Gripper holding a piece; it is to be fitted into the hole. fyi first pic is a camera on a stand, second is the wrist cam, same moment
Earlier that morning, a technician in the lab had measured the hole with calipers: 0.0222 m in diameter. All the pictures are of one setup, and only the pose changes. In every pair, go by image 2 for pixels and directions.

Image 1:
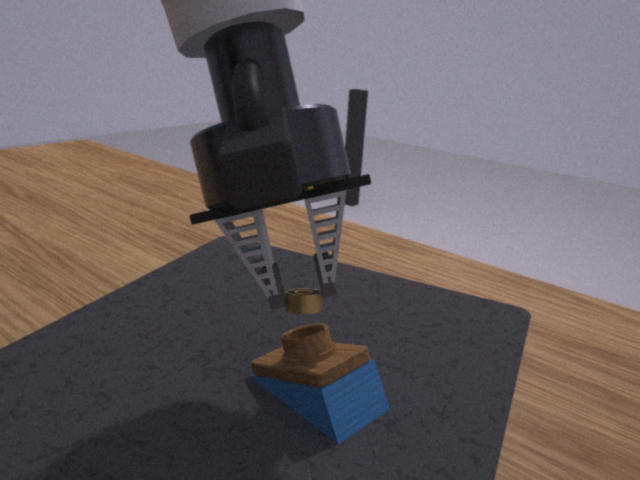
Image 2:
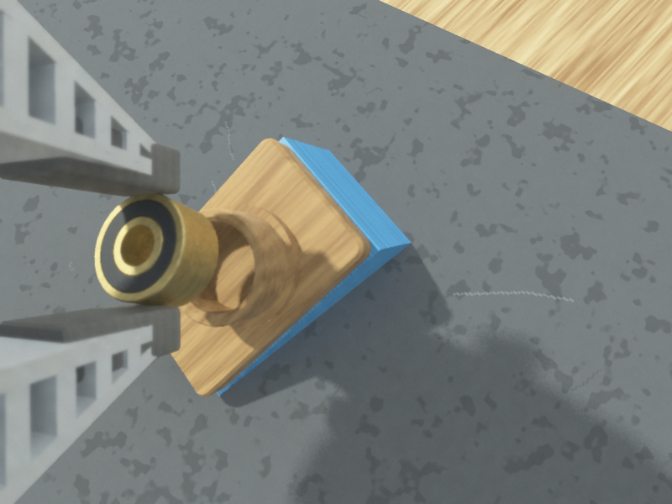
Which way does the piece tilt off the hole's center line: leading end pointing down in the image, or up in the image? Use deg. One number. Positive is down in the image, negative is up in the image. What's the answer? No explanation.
13

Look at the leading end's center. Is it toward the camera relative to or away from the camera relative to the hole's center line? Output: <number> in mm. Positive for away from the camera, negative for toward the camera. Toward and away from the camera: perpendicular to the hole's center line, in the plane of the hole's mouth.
0.0
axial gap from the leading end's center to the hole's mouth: 12.4 mm

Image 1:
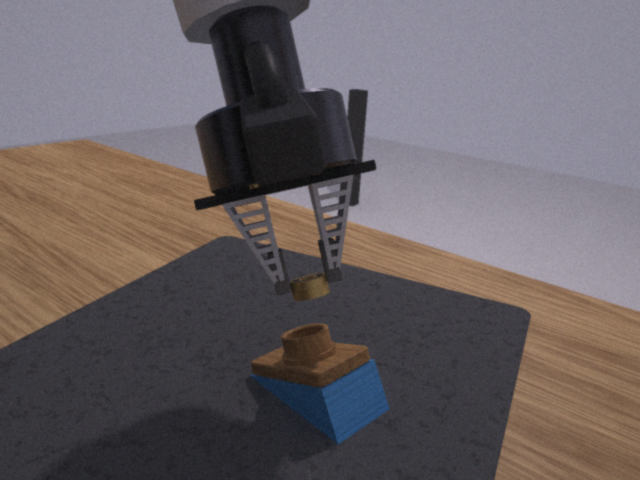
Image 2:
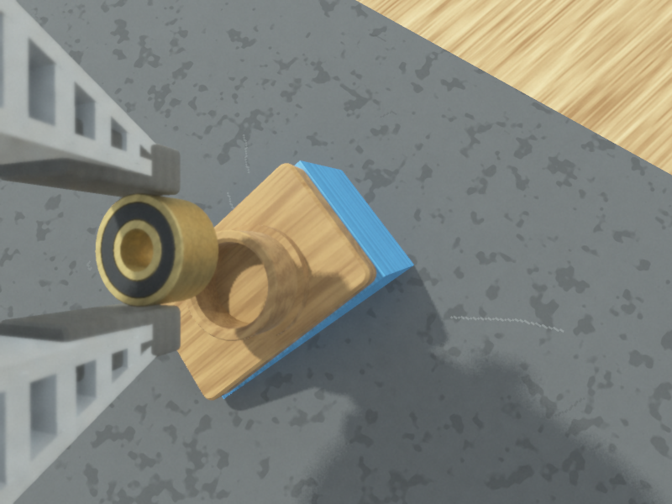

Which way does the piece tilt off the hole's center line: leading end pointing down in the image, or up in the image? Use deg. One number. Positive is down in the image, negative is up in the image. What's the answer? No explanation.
0

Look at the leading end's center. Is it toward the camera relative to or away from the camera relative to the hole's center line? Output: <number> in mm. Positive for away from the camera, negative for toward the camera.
-1.2
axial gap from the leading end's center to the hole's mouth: 19.5 mm

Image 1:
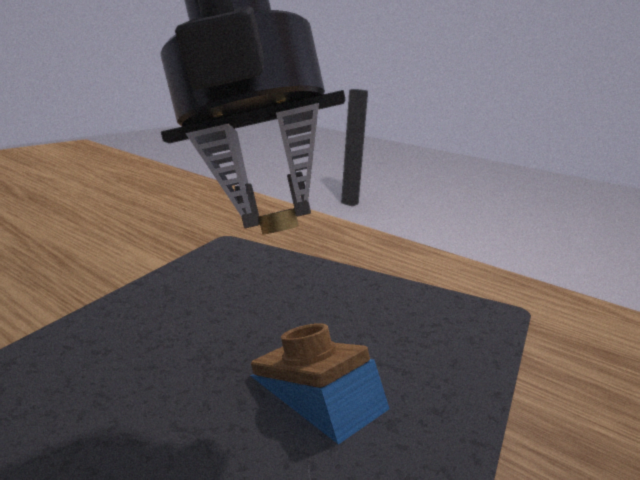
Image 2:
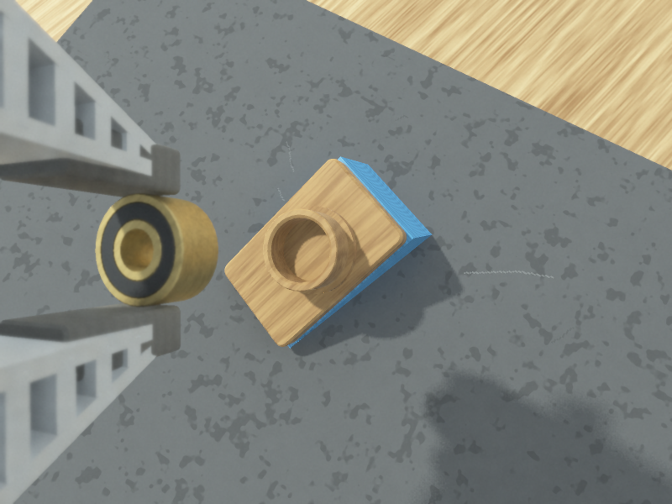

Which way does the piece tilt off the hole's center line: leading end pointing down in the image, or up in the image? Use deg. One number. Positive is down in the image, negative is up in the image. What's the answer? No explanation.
0

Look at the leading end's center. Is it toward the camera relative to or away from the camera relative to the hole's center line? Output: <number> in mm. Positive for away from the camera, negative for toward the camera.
0.0
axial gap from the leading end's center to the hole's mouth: 60.3 mm

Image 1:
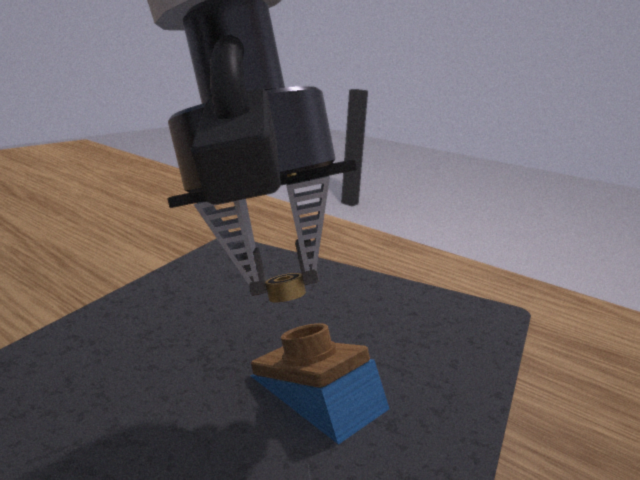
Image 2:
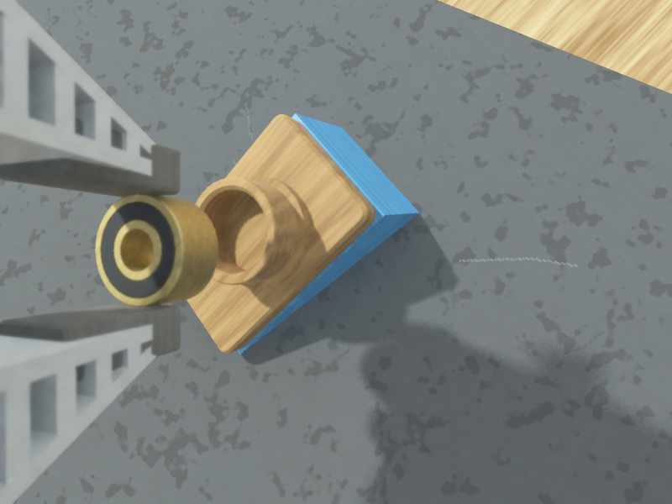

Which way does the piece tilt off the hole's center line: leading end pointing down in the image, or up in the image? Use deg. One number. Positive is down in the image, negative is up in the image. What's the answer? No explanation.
1

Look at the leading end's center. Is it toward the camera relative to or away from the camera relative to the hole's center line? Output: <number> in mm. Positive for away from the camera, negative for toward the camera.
-4.1
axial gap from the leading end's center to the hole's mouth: 23.1 mm
